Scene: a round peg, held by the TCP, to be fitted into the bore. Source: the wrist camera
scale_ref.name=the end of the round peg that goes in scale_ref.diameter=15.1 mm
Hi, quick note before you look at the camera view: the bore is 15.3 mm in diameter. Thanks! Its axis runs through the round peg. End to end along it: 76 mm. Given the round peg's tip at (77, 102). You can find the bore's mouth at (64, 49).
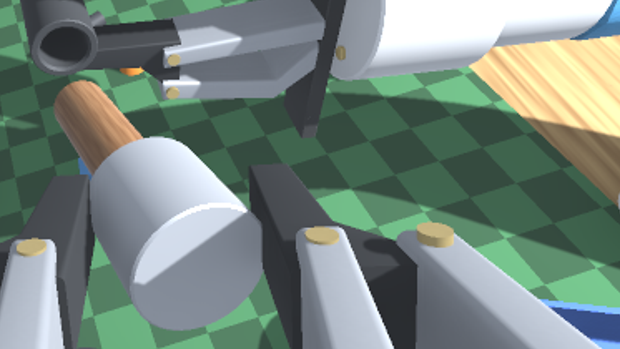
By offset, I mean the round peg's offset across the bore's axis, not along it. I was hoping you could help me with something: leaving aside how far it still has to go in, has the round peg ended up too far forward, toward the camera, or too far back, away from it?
back

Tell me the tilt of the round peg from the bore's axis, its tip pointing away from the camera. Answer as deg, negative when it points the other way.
14

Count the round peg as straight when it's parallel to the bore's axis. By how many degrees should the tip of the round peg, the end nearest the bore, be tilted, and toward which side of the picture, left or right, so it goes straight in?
10° to the right

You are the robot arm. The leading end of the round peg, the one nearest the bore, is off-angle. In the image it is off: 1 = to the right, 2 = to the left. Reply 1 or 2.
2

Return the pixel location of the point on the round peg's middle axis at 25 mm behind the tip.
(106, 142)

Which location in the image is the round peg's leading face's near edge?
(72, 86)

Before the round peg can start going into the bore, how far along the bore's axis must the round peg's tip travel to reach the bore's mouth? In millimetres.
23.8 mm

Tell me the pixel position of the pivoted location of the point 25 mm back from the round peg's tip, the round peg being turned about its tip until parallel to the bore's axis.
(94, 165)

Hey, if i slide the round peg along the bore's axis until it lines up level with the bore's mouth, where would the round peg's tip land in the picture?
(64, 54)
